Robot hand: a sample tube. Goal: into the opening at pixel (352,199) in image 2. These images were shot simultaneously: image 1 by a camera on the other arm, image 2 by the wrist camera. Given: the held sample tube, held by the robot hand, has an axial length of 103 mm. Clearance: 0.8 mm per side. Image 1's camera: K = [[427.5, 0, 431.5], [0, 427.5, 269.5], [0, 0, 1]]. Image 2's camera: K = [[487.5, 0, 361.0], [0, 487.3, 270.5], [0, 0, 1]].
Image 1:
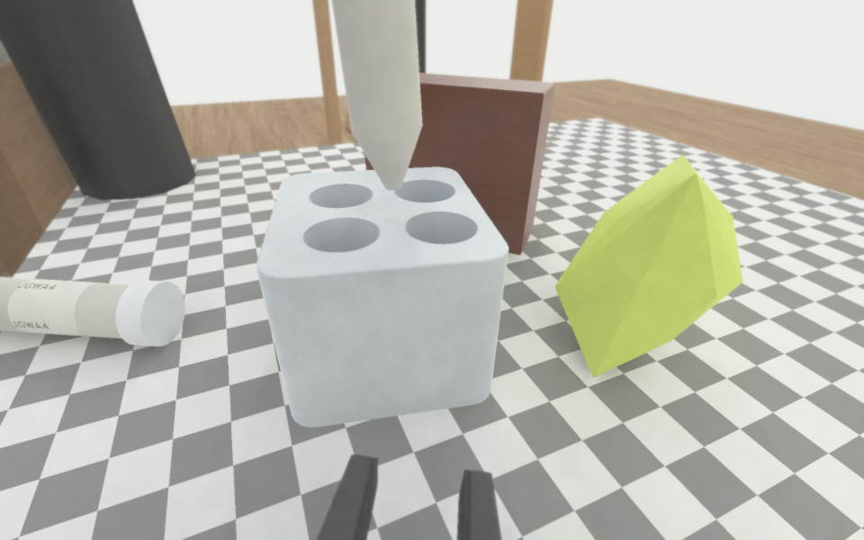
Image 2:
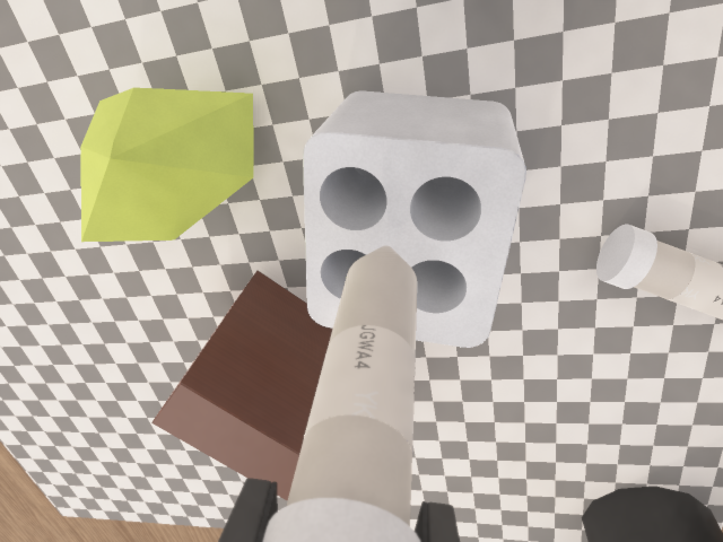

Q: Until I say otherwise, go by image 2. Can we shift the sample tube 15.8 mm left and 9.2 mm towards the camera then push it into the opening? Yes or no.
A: No. Swing the sample tube's tail end 4° left, pivoting on its tip. Then make that move, and push it straight in.
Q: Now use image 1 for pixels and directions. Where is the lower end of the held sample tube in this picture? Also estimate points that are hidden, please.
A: [393, 187]
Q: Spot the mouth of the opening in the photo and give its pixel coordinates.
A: [441, 226]
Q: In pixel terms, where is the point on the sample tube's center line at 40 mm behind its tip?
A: [378, 43]
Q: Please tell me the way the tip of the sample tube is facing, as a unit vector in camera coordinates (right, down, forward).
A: [0.05, 0.83, 0.56]
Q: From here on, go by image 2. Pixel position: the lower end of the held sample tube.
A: [386, 252]
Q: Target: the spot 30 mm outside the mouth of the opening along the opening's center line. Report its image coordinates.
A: [331, 244]
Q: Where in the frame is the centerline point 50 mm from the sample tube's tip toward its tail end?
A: [370, 358]
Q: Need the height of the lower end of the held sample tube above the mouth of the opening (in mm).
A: 8.3 mm
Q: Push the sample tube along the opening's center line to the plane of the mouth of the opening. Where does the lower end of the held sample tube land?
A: [389, 240]
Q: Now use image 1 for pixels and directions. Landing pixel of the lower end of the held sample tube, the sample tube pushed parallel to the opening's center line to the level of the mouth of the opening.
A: [394, 211]
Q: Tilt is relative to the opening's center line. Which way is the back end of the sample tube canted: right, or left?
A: It's canted left.
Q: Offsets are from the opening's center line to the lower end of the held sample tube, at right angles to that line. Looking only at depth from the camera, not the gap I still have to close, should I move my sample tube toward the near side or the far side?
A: Toward the near side.
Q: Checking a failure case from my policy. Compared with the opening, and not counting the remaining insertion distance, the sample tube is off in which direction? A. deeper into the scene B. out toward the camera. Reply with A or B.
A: A
